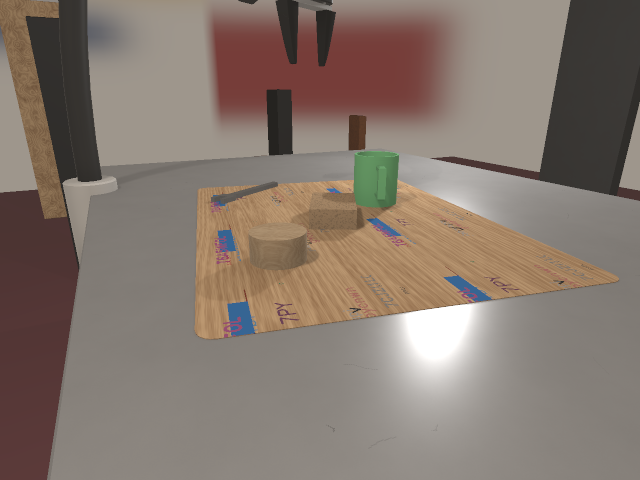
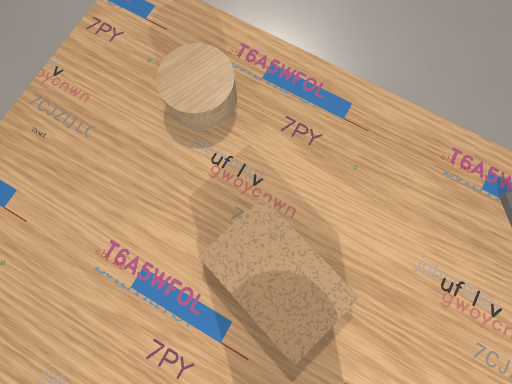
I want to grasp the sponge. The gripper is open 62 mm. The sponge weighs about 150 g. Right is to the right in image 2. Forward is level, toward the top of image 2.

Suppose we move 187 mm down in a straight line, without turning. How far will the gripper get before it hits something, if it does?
All the way
